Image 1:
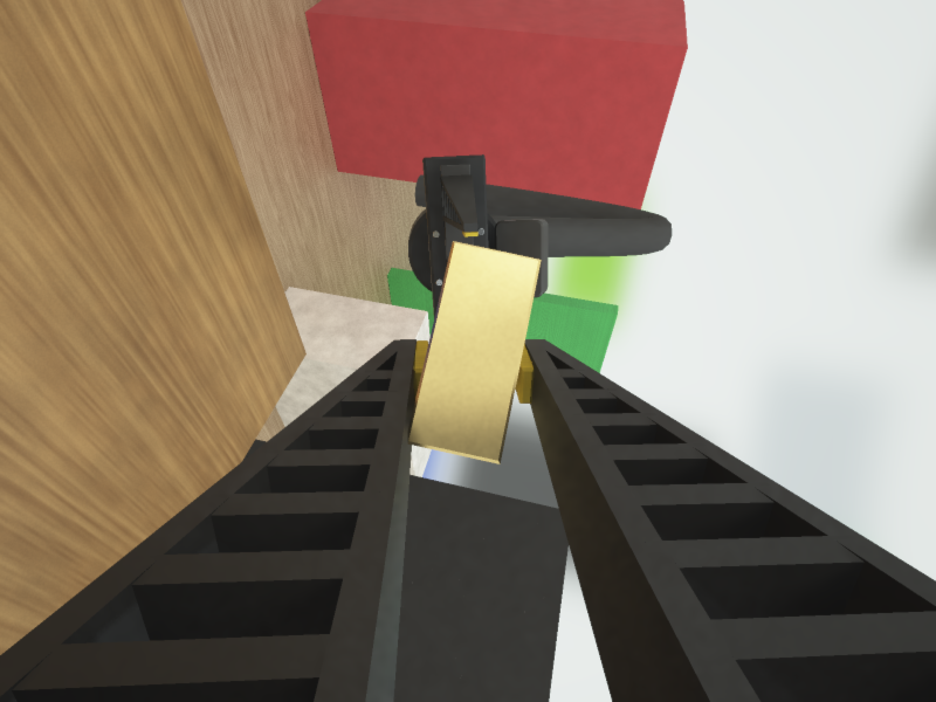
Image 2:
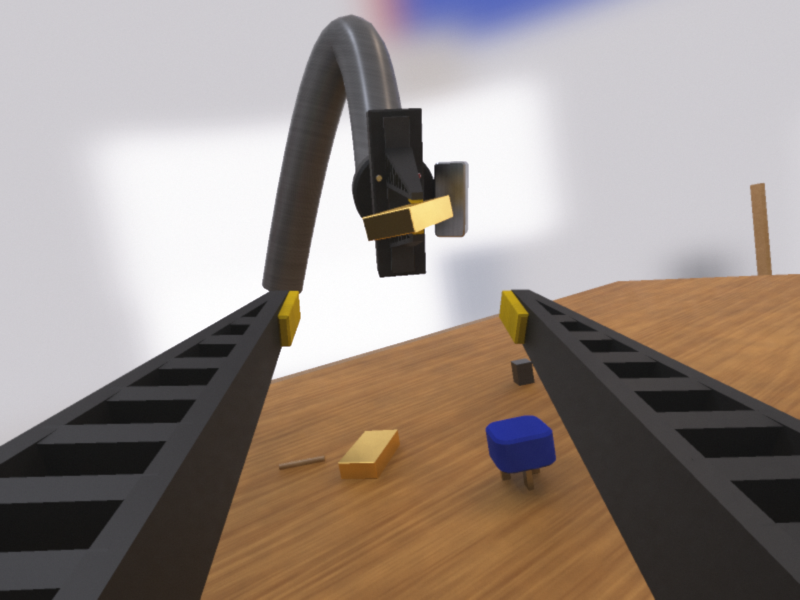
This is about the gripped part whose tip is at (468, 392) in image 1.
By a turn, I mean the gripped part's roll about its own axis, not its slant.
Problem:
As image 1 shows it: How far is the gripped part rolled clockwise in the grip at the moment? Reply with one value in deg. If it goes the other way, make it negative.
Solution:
+13
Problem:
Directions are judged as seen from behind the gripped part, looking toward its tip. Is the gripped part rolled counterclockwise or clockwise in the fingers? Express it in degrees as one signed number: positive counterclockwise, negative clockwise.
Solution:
-13
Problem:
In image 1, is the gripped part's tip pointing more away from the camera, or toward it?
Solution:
away
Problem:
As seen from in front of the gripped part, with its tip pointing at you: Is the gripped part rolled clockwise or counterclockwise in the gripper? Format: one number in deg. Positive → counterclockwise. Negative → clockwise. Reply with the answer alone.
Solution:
+13
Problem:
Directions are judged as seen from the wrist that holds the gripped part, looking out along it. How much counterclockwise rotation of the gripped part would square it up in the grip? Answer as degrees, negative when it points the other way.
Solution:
+13
